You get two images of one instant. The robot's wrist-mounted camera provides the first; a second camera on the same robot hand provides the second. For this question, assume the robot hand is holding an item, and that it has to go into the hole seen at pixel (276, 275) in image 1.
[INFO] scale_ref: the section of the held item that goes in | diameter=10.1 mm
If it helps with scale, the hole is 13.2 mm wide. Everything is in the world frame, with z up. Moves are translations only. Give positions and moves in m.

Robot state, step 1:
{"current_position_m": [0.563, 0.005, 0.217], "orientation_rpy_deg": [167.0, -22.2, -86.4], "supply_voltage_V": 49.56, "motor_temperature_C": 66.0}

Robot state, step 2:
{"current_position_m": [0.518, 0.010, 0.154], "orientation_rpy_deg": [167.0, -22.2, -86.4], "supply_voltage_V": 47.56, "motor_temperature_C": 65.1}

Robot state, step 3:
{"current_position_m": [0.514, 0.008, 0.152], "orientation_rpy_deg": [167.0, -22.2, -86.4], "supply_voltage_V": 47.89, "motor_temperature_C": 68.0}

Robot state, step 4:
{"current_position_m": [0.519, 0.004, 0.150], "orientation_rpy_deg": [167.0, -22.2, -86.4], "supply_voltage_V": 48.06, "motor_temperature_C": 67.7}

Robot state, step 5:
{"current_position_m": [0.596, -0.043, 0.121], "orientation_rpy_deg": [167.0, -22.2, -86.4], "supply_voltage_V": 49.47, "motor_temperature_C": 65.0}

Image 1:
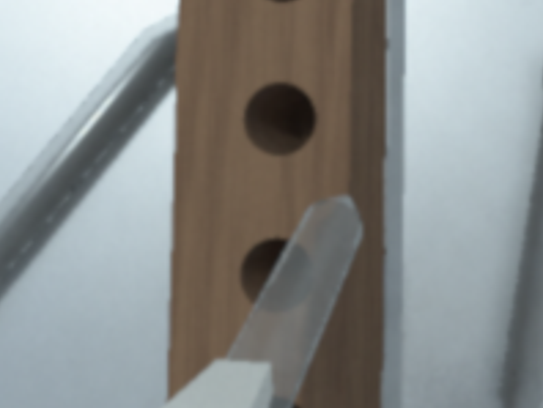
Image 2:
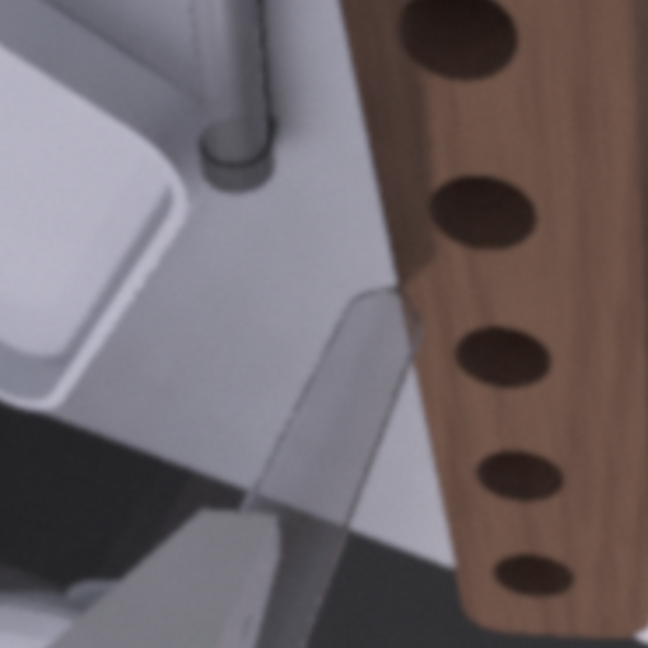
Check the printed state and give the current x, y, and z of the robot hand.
[0.596, -0.043, 0.121]
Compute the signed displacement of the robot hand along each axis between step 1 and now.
[0.033, -0.048, -0.096]
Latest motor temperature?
65.0 C
